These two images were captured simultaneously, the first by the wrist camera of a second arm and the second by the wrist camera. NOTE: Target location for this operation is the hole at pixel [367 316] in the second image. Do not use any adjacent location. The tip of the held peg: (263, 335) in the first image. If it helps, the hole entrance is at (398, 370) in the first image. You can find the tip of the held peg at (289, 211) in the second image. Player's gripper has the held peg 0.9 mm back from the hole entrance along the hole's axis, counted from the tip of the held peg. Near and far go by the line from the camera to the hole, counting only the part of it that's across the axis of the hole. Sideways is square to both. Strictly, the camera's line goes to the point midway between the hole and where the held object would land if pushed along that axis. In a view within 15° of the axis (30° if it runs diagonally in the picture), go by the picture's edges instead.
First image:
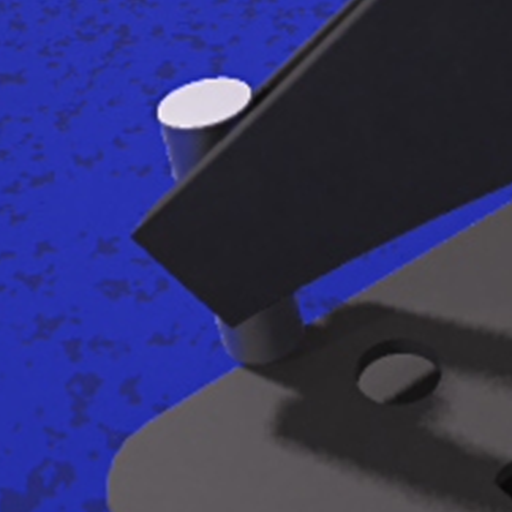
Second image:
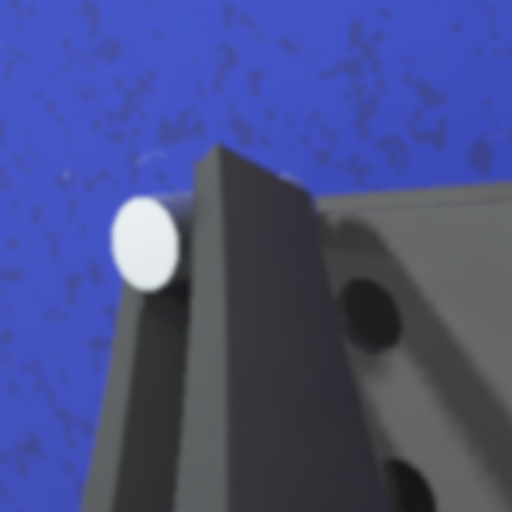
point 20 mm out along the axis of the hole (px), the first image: (387, 267)
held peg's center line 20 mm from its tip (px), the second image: (222, 226)
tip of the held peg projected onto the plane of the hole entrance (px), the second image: (291, 210)
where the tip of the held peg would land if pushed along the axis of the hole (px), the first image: (264, 339)
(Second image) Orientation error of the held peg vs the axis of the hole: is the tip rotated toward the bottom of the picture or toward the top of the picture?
down
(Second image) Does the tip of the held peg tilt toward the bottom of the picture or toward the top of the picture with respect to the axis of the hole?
down
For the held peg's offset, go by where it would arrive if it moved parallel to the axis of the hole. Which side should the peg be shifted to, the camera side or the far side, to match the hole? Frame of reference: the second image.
The camera side, 3 mm.
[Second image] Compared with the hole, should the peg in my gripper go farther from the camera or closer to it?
It should go closer to the camera.
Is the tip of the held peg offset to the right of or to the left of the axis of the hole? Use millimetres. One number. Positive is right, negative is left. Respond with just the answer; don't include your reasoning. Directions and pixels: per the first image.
-18
